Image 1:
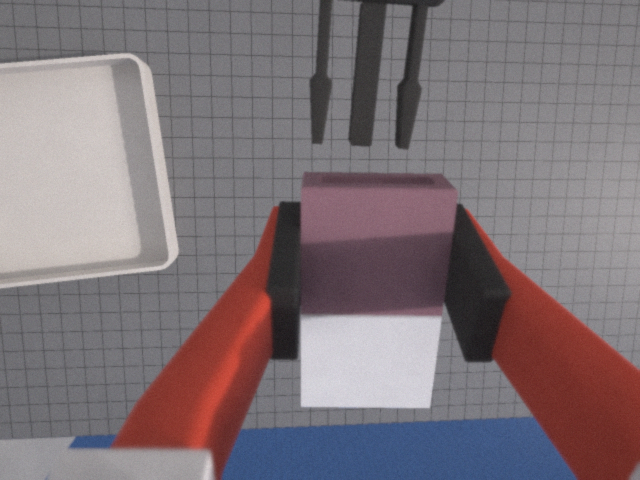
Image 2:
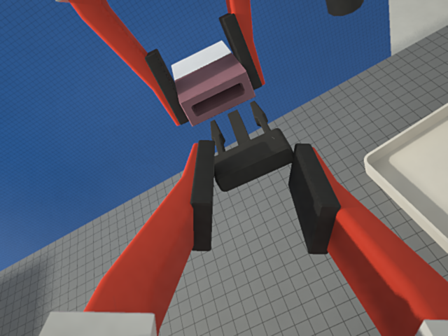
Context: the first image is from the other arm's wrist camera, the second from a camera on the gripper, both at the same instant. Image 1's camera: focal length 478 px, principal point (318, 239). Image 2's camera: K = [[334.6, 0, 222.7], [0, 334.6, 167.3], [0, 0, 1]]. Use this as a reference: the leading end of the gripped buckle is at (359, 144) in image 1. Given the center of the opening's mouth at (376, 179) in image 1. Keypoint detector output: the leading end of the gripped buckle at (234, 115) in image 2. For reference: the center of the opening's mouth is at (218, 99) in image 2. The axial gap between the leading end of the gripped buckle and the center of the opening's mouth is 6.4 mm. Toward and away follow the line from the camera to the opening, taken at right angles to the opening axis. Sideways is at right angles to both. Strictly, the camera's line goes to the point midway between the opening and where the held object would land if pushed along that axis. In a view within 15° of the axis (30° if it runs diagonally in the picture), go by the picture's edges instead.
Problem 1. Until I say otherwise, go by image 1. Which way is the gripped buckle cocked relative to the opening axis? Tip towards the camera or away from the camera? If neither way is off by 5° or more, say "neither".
neither
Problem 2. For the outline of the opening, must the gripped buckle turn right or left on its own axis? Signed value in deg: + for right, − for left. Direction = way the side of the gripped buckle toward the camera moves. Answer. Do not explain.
-2
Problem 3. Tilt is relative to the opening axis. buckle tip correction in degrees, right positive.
3
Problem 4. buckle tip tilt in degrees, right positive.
-3
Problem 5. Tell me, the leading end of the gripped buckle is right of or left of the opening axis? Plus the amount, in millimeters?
Left, 4 mm
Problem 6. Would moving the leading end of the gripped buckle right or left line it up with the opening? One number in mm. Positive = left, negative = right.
-4
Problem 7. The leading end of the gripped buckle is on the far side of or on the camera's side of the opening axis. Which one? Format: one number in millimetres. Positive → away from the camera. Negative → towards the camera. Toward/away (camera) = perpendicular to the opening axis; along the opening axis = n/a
+7
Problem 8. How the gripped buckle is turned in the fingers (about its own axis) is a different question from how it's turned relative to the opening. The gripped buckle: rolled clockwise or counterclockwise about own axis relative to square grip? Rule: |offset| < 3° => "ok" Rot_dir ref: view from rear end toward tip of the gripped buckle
Counterclockwise
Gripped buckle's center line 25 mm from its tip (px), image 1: (371, 26)
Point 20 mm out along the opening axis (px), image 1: (382, 85)
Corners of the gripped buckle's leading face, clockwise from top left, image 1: (311, 139), (404, 144), (409, 149), (311, 143)
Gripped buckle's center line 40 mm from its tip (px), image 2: (253, 164)
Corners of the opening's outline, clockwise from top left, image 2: (190, 106), (241, 81), (246, 93), (196, 117)
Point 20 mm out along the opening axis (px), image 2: (227, 118)
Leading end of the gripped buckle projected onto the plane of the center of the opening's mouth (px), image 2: (231, 110)
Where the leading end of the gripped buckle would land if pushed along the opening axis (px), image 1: (358, 171)
